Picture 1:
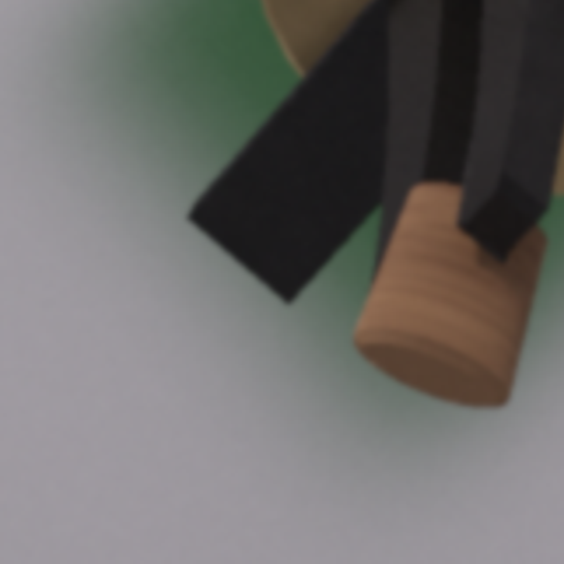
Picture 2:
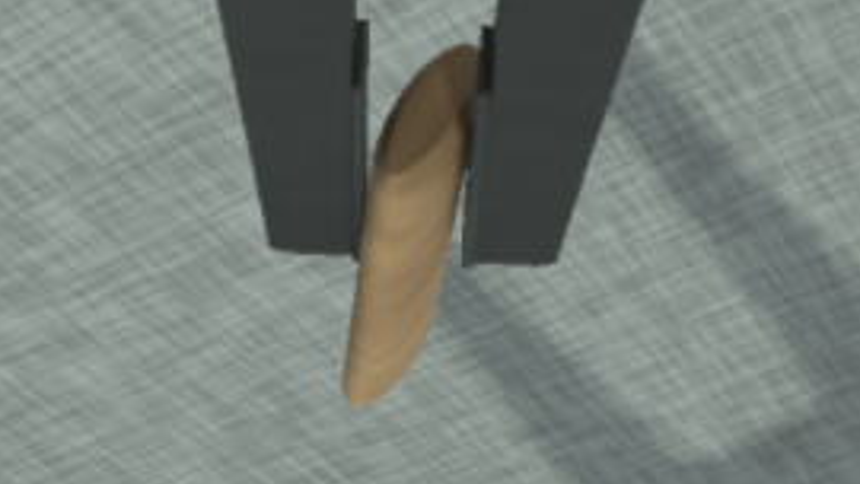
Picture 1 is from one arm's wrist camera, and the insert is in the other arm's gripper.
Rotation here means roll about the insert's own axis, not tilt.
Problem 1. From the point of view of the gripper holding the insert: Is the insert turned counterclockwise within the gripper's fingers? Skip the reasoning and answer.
No
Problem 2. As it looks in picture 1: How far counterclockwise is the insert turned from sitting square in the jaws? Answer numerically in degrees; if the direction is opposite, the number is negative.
23
